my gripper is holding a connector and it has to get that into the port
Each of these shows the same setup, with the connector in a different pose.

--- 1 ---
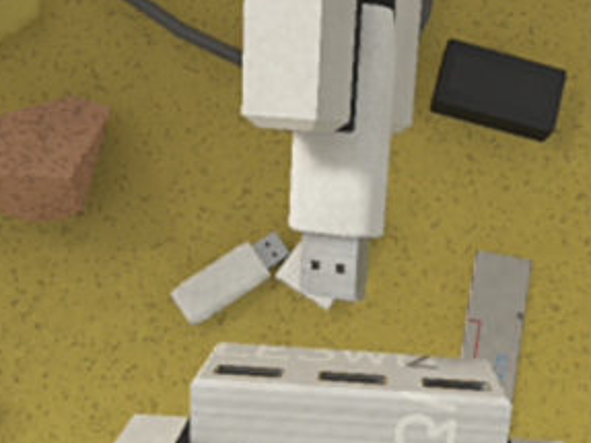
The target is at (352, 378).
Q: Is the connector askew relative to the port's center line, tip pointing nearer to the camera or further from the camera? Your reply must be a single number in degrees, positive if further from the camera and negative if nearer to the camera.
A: -3
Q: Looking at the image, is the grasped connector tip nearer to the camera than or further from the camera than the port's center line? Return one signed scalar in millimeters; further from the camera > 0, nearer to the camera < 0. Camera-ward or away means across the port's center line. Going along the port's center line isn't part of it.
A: 0.4
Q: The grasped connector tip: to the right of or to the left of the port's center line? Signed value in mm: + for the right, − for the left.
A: -4.8
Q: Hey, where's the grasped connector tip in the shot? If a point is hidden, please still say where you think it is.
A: (332, 295)
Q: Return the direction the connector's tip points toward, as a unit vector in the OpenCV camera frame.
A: [-0.07, 0.97, 0.22]
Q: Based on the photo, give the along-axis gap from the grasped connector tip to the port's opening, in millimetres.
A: 16.0 mm

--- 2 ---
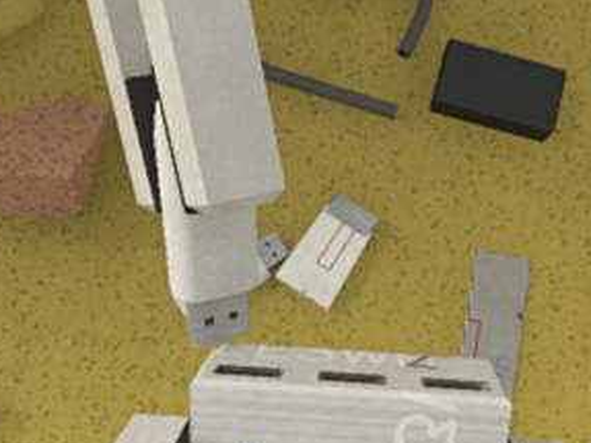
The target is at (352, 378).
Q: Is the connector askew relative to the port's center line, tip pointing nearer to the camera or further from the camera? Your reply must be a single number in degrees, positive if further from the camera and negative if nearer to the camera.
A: 16
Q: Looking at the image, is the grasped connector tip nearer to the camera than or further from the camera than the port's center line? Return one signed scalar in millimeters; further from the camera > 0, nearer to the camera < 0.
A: 19.4
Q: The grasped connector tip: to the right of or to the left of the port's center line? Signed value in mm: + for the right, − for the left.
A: -27.3
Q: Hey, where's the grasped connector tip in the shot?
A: (219, 336)
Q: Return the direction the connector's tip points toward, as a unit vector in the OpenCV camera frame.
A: [-0.05, 0.85, 0.53]
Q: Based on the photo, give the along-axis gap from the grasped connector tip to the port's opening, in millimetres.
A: 1.5 mm

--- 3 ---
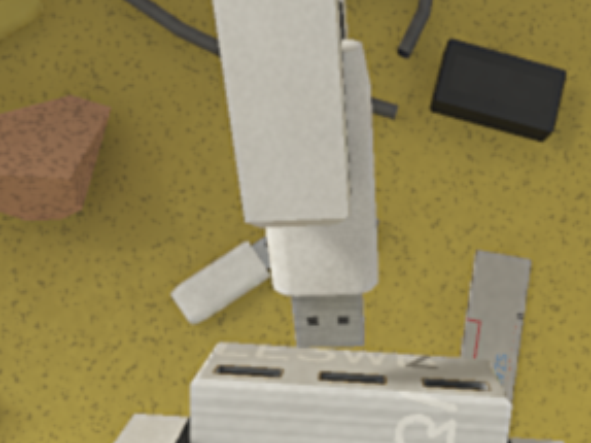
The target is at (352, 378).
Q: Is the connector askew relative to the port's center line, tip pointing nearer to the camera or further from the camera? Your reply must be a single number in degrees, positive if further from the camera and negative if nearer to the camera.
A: 17
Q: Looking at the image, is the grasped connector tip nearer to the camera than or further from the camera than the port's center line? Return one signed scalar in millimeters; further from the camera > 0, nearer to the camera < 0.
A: -8.4
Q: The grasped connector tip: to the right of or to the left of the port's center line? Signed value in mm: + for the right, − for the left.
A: -4.4
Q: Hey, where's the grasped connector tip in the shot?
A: (331, 340)
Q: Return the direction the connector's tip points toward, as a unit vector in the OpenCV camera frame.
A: [0.05, 0.84, 0.54]
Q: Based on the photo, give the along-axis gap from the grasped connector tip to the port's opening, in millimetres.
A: 9.9 mm

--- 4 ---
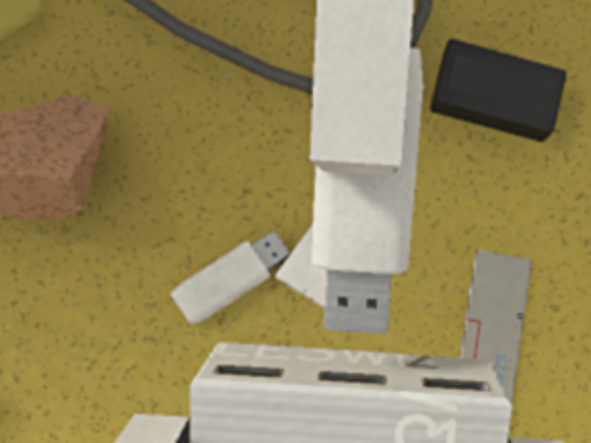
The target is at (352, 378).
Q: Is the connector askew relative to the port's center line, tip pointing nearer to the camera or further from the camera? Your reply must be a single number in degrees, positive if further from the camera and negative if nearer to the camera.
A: 0
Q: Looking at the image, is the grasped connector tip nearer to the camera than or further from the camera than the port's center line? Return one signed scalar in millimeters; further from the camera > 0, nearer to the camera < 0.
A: 0.0
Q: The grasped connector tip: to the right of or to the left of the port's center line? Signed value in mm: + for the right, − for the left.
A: 0.0
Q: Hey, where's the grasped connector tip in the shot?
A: (355, 328)
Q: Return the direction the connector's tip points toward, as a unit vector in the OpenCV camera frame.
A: [-0.07, 0.96, 0.27]
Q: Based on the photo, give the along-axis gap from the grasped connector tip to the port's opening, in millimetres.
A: 9.9 mm

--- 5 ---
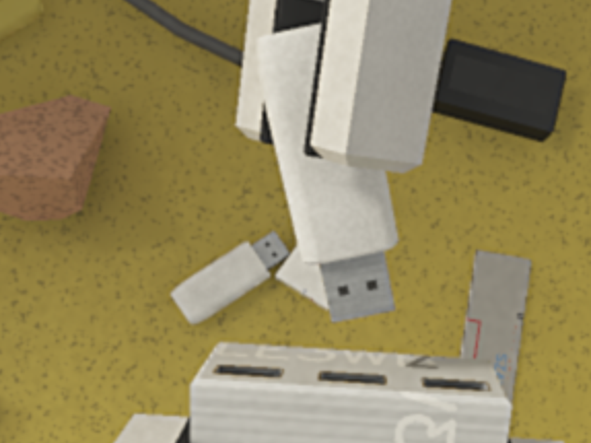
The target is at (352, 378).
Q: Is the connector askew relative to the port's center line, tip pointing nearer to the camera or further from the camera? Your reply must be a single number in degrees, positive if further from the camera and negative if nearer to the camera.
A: 4
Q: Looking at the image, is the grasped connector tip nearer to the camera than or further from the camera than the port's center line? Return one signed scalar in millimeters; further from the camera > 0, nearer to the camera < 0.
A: -1.4
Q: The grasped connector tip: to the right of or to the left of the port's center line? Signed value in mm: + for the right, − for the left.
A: 1.3
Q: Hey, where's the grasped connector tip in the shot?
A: (363, 313)
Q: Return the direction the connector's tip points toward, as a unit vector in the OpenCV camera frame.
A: [0.20, 0.92, 0.33]
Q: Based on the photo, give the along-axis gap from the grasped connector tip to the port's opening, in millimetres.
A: 13.5 mm
